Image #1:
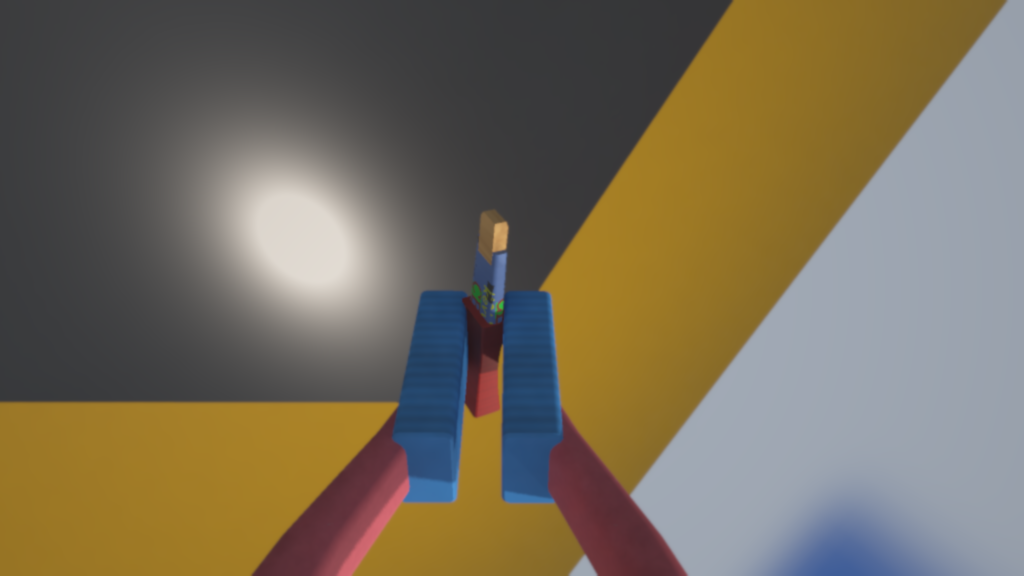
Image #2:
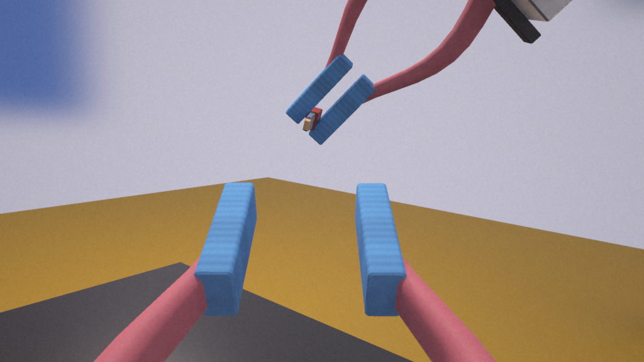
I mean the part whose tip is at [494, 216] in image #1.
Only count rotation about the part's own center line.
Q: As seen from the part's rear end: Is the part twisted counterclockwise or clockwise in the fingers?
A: clockwise
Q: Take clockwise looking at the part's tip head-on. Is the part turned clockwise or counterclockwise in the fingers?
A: counterclockwise
